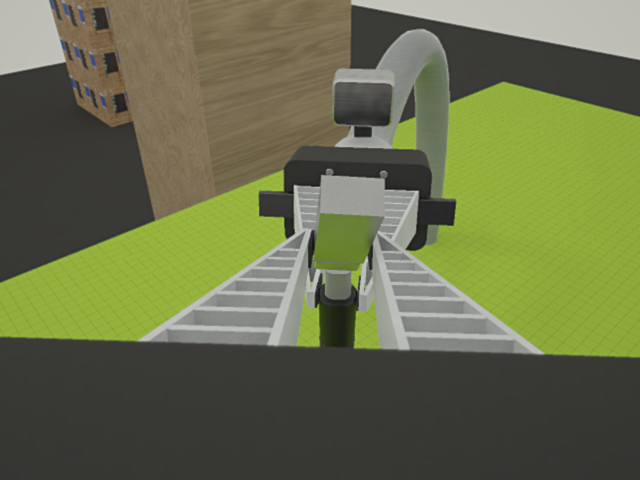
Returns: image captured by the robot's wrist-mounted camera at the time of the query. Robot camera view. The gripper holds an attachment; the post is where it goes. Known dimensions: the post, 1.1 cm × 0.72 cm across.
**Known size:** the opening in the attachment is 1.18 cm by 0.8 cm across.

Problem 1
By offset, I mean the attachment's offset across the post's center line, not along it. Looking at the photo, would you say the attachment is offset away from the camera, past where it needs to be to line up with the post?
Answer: No
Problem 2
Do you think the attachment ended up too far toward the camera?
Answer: Yes
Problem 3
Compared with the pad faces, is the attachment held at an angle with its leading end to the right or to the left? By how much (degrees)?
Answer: Left, 5°
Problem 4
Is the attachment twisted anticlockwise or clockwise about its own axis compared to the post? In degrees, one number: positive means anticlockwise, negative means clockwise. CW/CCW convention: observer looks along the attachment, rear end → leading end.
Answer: 1
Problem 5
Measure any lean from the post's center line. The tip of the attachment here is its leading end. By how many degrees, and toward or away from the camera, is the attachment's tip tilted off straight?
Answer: 20 degrees, away from the camera.
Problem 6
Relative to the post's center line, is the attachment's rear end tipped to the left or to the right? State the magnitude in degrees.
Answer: Right, 5°
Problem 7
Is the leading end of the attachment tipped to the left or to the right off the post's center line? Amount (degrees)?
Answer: Left, 5°
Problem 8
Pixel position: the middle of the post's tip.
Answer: x=338, y=266
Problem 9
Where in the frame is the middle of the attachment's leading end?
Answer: x=336, y=254
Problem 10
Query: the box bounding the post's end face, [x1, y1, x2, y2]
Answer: [324, 259, 352, 274]
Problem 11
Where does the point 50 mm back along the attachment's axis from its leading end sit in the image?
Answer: x=352, y=197
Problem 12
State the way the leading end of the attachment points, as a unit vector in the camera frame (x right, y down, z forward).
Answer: [-0.06, 0.35, 0.93]
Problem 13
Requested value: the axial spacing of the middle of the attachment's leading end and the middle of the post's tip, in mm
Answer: 15 mm
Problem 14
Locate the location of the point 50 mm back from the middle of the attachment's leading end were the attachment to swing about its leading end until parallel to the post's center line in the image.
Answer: x=338, y=149
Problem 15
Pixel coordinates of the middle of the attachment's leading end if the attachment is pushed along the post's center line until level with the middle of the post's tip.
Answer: x=336, y=278
